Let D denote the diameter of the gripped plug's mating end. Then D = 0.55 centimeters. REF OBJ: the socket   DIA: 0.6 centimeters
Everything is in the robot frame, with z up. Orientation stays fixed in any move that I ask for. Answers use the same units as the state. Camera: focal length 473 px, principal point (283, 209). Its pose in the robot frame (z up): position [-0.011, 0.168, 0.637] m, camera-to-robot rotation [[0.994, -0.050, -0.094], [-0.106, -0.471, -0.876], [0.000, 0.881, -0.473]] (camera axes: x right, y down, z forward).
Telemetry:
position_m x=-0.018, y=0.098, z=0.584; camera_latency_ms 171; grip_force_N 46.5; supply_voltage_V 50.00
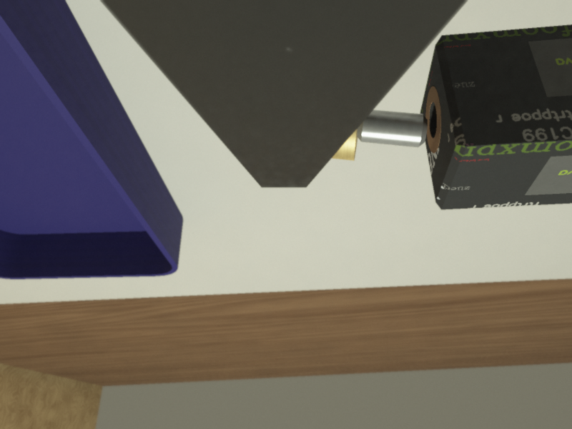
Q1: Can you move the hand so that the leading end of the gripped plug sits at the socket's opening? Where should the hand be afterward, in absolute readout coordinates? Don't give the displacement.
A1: x=-0.016, y=0.098, z=0.582
